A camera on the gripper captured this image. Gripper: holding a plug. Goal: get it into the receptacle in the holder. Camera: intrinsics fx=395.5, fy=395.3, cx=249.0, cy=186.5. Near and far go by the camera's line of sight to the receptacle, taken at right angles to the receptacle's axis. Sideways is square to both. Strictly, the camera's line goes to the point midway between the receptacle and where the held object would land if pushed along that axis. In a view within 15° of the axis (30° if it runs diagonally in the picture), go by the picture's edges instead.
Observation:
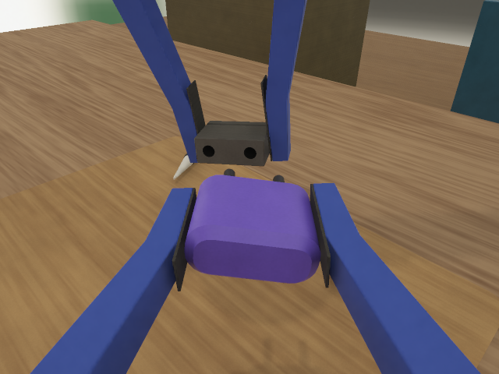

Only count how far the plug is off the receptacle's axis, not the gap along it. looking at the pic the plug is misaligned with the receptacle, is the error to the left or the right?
to the right
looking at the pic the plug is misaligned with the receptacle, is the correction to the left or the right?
to the left
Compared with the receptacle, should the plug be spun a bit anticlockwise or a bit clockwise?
anticlockwise
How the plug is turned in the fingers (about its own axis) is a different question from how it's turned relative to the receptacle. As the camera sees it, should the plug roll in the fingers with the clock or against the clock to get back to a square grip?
against the clock
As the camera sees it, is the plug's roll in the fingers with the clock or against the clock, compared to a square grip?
with the clock
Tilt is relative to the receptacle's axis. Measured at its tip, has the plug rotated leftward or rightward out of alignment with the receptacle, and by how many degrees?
Leftward, 10.2°
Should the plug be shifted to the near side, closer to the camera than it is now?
No
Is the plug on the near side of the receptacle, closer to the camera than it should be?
Yes
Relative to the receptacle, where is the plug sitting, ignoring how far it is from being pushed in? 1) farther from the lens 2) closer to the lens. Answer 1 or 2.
2
